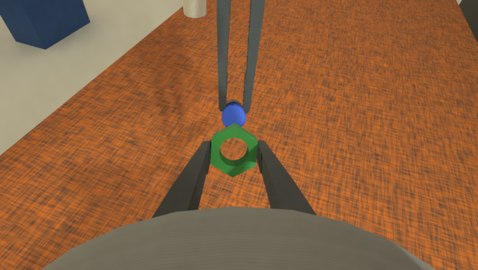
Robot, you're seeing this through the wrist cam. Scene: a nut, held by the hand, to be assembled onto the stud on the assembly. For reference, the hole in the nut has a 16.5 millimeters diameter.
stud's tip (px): [233, 117]
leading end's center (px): [233, 146]
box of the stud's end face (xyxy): [222, 105, 245, 128]
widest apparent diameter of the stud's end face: 23 px
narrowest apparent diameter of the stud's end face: 23 px
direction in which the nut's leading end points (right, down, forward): [-0.04, -0.18, 0.98]
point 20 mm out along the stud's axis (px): [233, 120]

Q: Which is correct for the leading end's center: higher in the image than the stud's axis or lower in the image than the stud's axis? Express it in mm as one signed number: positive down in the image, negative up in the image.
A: 17

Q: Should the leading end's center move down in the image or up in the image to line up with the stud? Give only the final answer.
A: up

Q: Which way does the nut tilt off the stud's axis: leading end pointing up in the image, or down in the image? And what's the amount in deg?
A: up, 2°

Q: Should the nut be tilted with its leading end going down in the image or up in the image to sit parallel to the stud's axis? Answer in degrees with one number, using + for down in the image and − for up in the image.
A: 2
